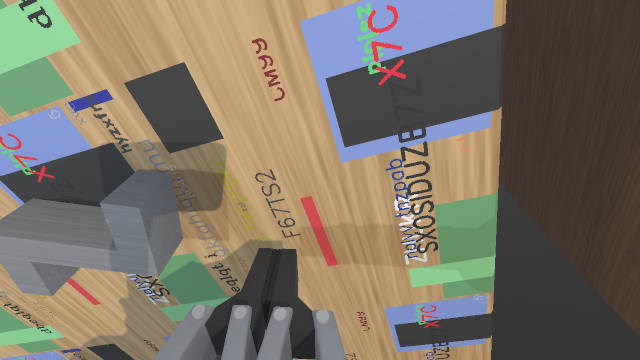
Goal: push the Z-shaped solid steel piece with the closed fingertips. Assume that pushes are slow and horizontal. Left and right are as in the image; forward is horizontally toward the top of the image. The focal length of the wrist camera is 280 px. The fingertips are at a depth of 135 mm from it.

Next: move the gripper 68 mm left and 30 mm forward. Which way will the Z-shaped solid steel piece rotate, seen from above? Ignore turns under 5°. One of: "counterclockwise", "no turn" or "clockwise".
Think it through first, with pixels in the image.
The push goes from [279, 264] to [117, 211].
In the image, it goes mostly left.
The center of mass is at [93, 236]. Projected to the push's height, it's at [88, 241].
The push's line passes above the center of mass.
Pushing left, above the center of mass, turns it counterclockwise.
Answer: counterclockwise

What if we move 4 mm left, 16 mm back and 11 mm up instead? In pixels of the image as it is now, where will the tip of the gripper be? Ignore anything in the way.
[269, 303]
